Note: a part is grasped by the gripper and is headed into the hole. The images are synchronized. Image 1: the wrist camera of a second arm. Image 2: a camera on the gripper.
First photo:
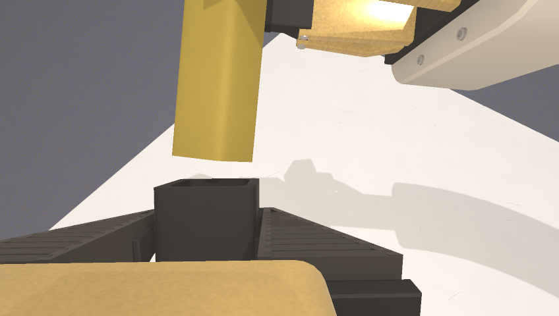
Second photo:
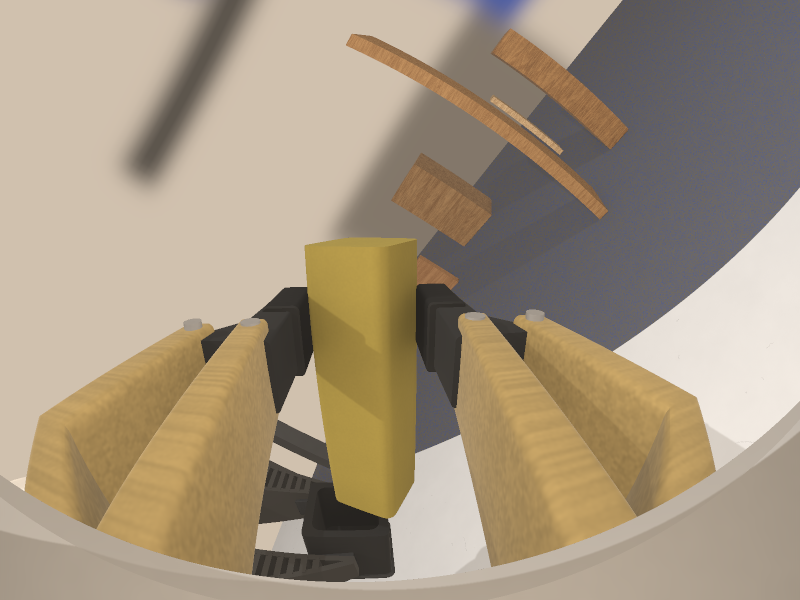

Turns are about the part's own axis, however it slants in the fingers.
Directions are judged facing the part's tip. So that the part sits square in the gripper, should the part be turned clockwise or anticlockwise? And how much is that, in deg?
Clockwise, 28.2 degrees
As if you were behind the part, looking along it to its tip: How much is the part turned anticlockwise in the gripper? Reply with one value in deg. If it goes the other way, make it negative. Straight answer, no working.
-28.2
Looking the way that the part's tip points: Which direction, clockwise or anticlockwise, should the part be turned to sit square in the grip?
Anticlockwise
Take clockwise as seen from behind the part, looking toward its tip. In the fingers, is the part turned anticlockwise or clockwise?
Clockwise
